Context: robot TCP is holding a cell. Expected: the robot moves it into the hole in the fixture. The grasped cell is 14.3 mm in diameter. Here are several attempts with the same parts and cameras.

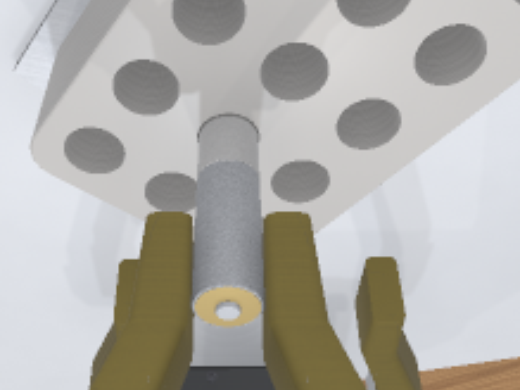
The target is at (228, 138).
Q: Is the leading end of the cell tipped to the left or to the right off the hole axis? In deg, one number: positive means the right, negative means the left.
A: 0
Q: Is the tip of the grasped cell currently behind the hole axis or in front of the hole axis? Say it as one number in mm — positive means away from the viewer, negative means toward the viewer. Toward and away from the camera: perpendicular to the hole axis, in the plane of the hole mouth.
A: 0.0
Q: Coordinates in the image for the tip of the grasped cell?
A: (228, 138)

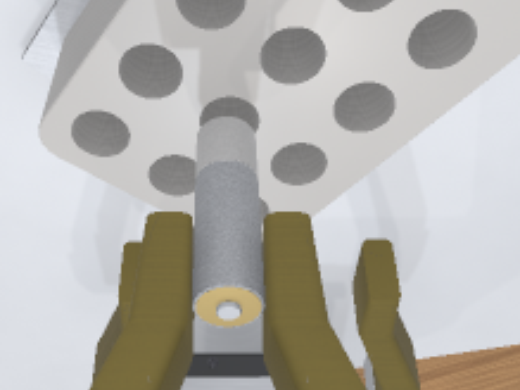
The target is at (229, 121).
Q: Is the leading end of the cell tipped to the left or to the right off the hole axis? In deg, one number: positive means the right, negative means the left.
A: -1
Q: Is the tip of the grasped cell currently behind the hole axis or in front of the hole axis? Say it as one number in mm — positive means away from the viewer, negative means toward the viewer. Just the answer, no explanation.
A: -1.4
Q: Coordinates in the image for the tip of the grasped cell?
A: (226, 139)

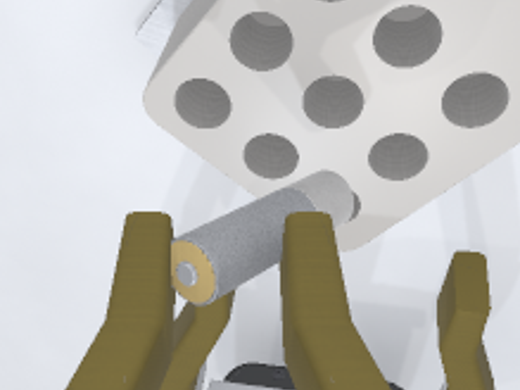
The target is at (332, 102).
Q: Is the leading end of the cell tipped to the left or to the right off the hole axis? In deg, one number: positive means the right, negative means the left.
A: 30
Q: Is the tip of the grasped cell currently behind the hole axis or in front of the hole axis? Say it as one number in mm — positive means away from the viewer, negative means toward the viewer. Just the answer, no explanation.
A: 14.2
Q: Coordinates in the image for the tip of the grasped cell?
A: (329, 198)

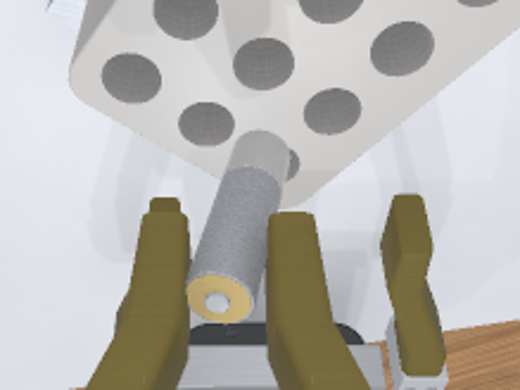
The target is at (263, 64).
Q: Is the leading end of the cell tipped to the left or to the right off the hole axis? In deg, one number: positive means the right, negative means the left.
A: 11
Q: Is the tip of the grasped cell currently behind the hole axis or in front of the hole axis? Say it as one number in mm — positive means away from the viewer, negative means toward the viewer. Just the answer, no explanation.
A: 13.5
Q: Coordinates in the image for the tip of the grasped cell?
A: (261, 154)

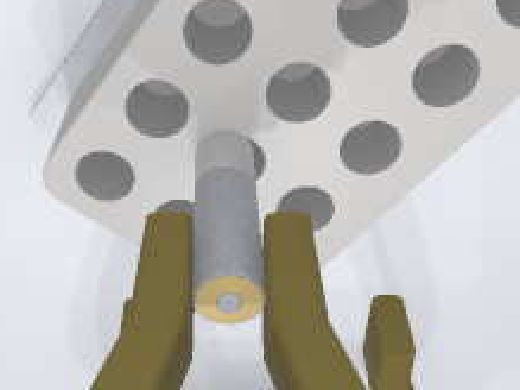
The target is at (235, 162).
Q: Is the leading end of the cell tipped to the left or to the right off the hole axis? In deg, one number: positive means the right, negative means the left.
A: -1
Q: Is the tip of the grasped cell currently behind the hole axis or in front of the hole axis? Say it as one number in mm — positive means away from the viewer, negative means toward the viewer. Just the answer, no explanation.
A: -2.9
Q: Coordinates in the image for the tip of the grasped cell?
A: (224, 153)

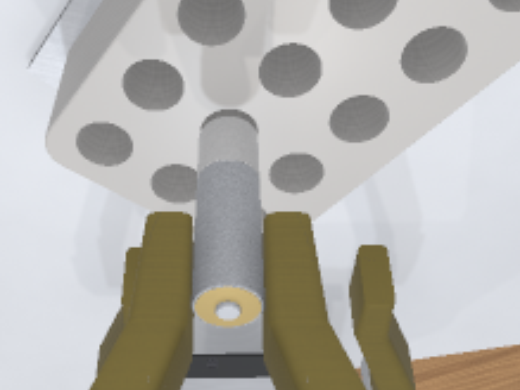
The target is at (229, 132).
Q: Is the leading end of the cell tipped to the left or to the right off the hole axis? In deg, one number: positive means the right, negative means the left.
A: 0
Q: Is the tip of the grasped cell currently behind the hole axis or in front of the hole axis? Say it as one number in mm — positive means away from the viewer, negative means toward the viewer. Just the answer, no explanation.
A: -7.0
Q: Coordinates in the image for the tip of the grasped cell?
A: (228, 138)

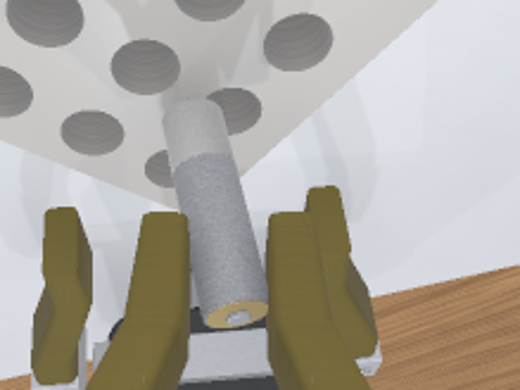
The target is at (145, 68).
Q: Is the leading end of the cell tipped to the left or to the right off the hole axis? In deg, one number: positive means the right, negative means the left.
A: -7
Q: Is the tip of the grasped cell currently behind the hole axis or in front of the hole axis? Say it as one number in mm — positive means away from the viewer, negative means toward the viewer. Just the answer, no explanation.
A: 12.6
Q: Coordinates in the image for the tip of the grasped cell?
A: (191, 117)
